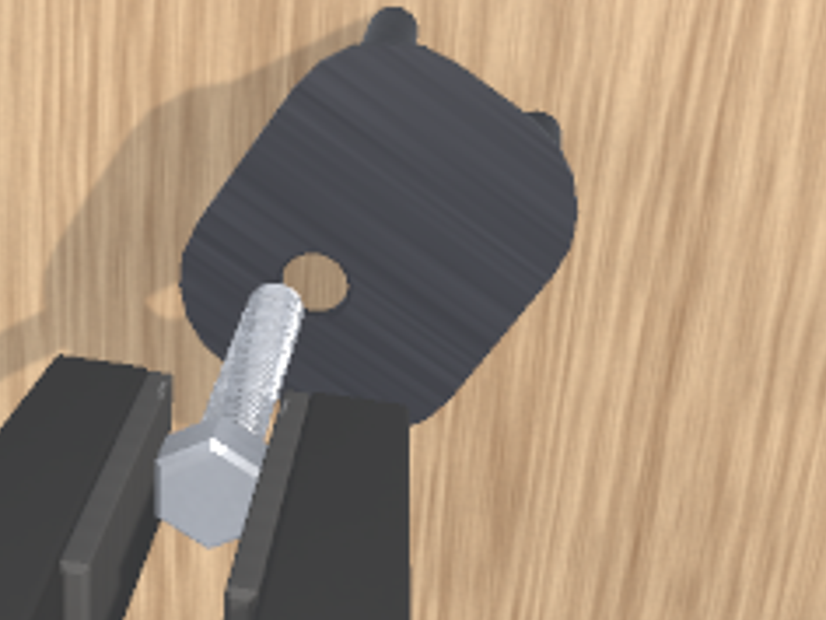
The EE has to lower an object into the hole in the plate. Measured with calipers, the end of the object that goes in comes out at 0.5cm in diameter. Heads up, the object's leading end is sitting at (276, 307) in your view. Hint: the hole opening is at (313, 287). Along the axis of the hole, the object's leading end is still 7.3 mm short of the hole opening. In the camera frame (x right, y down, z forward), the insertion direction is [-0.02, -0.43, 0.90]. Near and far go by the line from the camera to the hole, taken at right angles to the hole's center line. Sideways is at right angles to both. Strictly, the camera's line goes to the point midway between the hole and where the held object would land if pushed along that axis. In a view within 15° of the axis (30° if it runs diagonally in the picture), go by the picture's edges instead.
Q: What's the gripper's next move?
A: Shift the object 3 mm right. Then guide it straight in.
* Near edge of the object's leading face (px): (284, 283)
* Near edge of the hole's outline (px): (323, 257)
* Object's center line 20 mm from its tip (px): (238, 414)
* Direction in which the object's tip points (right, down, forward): [-0.02, -0.43, 0.90]
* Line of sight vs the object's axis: 25°
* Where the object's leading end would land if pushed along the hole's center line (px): (287, 275)
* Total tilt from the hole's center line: 0°
